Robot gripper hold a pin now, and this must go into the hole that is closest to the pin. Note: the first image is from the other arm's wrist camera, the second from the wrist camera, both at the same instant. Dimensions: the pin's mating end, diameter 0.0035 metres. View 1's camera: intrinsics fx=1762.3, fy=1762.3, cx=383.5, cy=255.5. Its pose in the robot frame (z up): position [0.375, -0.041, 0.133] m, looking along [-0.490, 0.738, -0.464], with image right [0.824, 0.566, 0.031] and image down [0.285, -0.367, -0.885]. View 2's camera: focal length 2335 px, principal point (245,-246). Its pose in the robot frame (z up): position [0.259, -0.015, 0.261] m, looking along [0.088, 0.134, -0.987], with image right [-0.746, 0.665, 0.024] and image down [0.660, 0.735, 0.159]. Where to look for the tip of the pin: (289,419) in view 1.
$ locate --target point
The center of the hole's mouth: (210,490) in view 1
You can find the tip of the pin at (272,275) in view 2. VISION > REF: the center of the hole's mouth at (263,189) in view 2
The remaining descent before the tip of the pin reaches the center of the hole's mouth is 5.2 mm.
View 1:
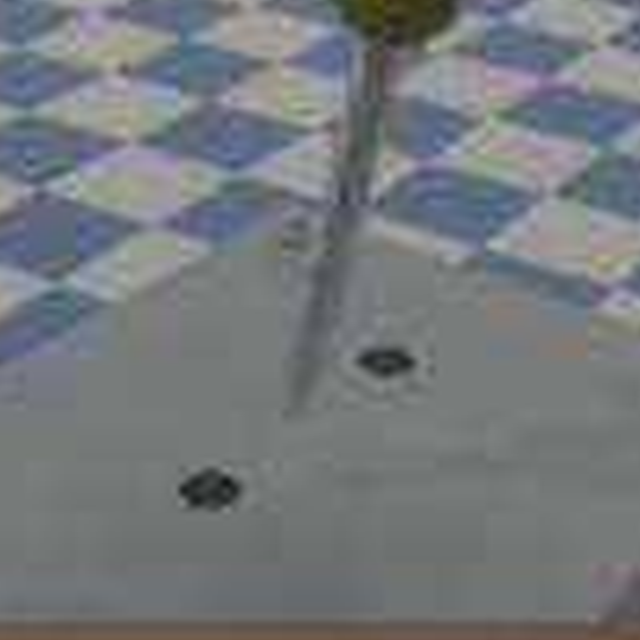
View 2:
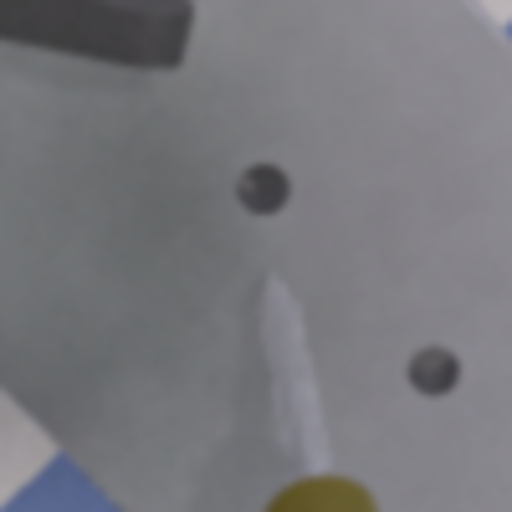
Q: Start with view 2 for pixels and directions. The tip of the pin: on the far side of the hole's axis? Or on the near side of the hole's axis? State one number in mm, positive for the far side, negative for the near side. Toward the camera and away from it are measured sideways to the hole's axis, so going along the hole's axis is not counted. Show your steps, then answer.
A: View 2: tip at (272,275), hole at (263,189)
View 1: tip at (289,419), hole at (210,490)
Let g be the gap along the axis, d the offset away from view 2's camera, and s the offset to the right in view 2
s ≈ 0.1 mm
In view 2 it looks 7.7 mm out along the axis: 0.34 g + 0.94 d = 7.7
In view 1 it looks 5.1 mm out along the axis: 0.82 g + 0.13 d + 0.56 s = 5.1
Solving: g = 5.1 mm, d = 6.3 mm
So: 6.3

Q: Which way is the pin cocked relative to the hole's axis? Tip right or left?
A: Left

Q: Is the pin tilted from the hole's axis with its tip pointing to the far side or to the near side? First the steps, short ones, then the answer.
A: If it were straight, the pin would be seen about 22° from end-on
It's seen about 36° from end-on
Its rear end leans 36 - 22 = 14° to the far side, so its tip points to the near side
So: Near side

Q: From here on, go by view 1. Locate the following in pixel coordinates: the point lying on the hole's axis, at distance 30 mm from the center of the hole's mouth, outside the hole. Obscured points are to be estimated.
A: (203,129)

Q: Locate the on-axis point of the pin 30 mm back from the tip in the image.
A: (382,44)

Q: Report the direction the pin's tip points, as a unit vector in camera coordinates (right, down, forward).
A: [-0.24, 0.91, 0.33]

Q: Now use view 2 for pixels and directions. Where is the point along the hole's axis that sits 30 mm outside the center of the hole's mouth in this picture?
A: (275,318)

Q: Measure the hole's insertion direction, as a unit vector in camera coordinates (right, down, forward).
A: [-0.02, -0.16, 0.99]

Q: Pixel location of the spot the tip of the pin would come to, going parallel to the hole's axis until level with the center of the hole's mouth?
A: (270,254)

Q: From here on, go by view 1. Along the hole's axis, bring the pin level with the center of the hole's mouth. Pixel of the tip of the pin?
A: (289,476)
